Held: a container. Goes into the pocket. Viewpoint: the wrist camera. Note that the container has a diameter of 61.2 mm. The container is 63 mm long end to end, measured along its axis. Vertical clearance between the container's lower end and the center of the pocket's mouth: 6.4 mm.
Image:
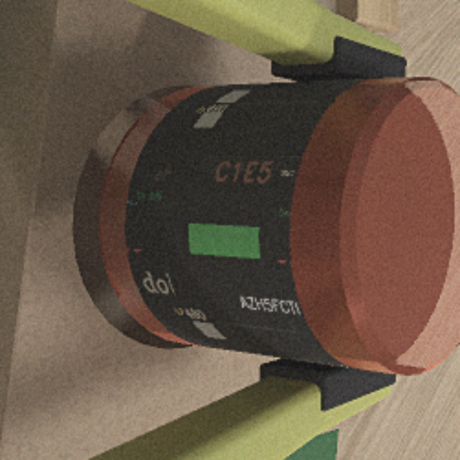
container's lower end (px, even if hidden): (208, 213)
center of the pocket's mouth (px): (194, 215)
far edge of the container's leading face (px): (288, 217)
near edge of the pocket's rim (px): (73, 210)
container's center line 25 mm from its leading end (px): (290, 217)
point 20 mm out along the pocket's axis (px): (258, 219)
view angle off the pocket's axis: 43°
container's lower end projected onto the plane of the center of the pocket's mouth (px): (188, 212)
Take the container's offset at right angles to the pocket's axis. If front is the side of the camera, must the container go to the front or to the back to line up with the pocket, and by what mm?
To the back, 2 mm.
